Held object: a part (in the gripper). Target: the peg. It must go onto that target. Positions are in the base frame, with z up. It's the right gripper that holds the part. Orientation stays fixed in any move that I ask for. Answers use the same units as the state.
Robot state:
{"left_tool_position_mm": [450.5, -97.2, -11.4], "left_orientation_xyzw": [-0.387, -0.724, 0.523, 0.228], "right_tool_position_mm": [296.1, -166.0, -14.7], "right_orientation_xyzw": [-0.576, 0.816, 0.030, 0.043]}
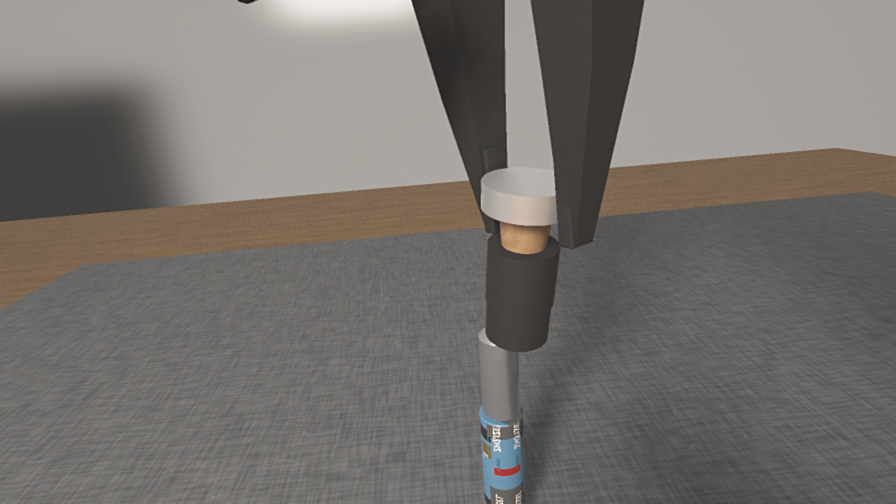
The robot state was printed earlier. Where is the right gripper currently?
[296.1, -166.0, -14.7]
